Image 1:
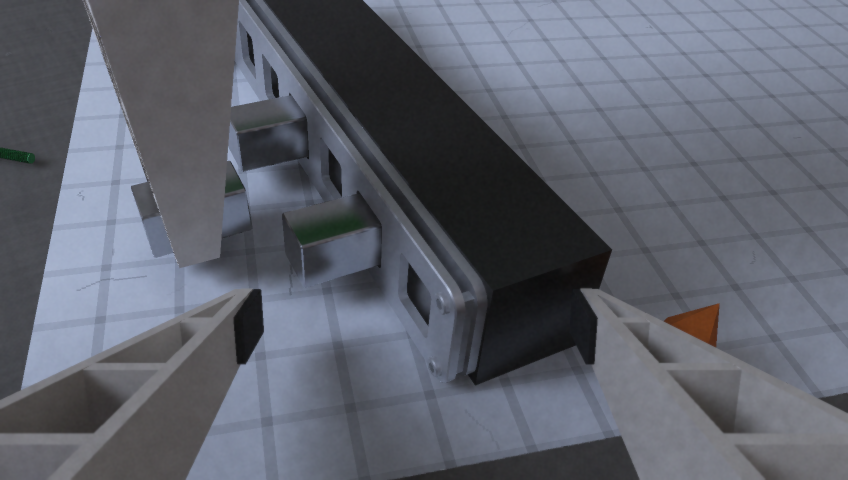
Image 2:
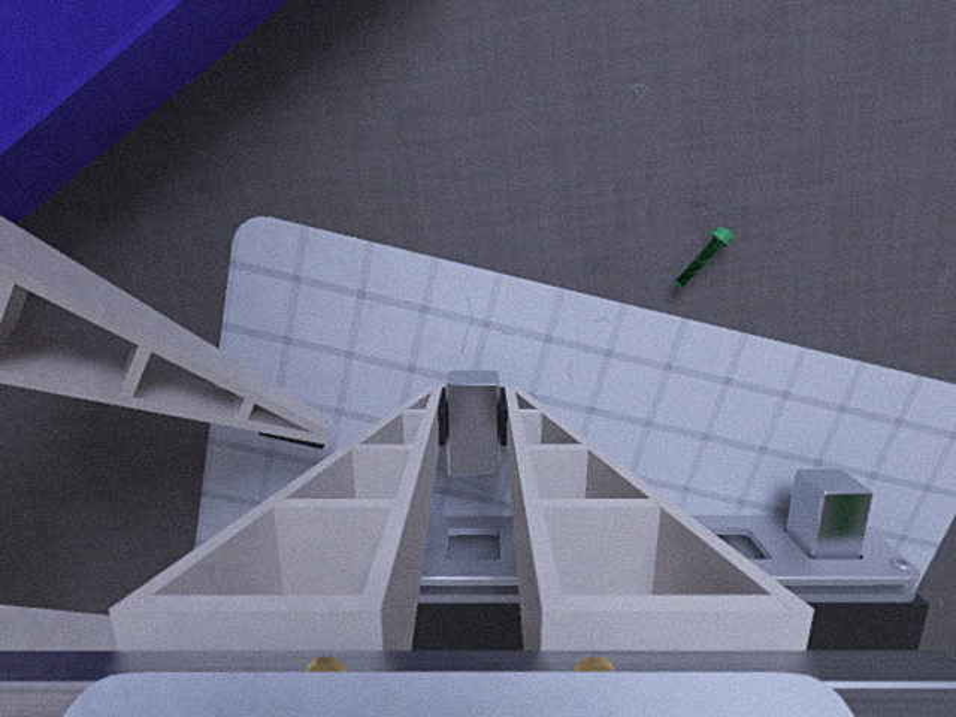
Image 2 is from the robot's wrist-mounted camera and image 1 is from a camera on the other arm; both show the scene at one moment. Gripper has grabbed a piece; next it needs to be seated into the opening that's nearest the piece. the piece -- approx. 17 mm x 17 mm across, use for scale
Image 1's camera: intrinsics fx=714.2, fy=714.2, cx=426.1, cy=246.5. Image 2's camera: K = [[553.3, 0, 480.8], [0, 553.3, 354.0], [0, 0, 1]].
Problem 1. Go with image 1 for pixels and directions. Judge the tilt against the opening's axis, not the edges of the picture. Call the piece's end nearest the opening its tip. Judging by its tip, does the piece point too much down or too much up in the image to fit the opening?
up
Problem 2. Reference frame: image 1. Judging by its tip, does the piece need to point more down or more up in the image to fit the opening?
down
